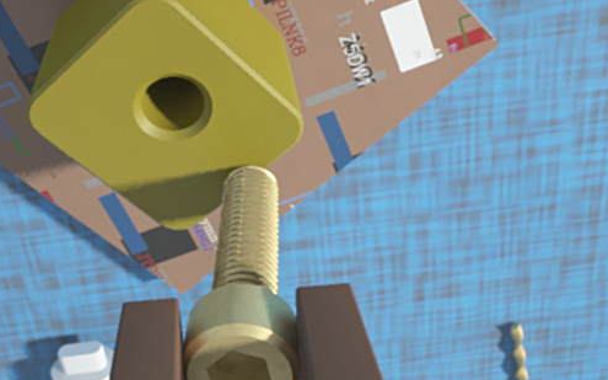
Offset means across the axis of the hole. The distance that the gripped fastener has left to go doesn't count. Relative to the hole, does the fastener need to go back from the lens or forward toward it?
Forward toward the lens, 20.7 mm.
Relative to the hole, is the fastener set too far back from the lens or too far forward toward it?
Too far back from the lens, 20.7 mm.
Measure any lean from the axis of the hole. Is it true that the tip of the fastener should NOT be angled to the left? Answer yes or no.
no
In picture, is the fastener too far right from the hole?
Yes
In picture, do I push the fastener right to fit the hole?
No
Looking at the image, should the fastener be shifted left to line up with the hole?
Yes
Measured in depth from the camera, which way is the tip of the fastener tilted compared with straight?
Away from the camera
